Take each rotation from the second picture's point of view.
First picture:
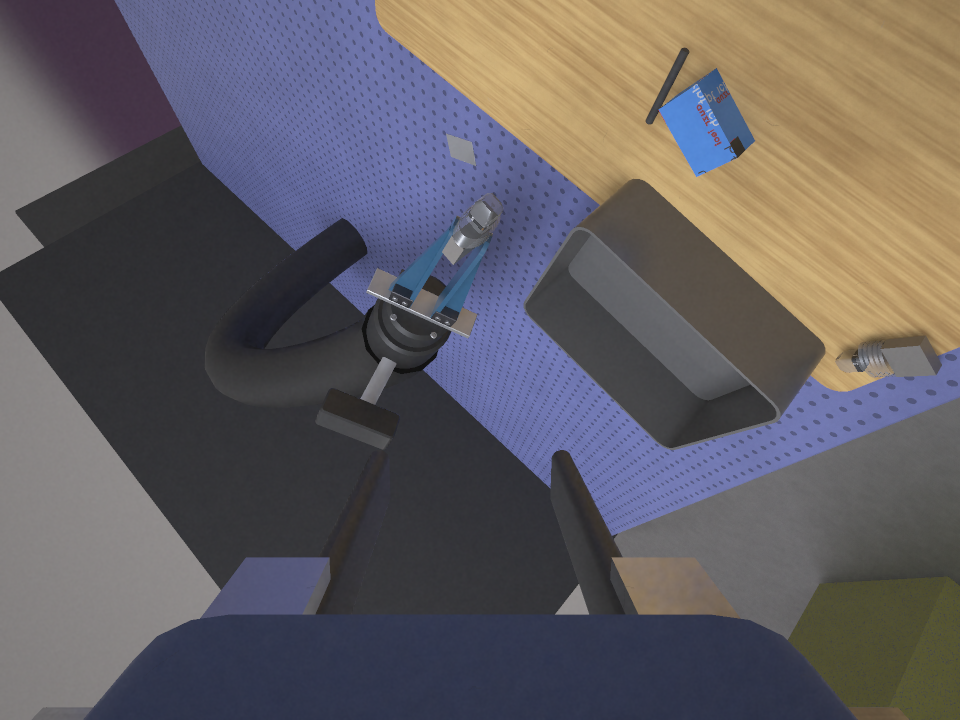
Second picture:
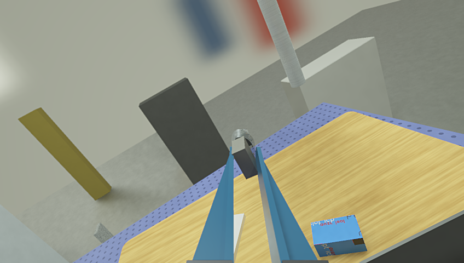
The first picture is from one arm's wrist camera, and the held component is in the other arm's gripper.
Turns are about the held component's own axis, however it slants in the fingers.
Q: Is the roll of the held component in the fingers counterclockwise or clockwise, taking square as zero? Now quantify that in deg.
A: counterclockwise, 26.4°
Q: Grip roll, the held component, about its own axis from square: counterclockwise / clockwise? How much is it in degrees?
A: counterclockwise, 26.4°
